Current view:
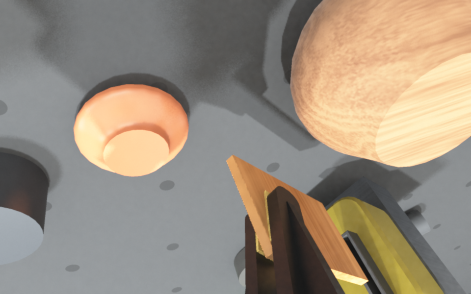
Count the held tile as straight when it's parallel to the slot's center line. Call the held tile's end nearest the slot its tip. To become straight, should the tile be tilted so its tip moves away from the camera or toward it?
It should be tilted so its tip moves toward the camera.

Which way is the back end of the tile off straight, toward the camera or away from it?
Toward the camera, by 5°.

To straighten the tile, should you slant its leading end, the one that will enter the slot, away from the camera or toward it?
toward

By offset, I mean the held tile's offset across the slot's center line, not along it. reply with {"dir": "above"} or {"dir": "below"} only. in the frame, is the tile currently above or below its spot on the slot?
{"dir": "above"}

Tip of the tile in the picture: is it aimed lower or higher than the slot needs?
lower

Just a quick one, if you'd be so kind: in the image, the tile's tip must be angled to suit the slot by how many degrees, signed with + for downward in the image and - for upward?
-3°

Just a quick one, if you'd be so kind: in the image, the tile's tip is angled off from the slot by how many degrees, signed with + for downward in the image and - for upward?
+3°
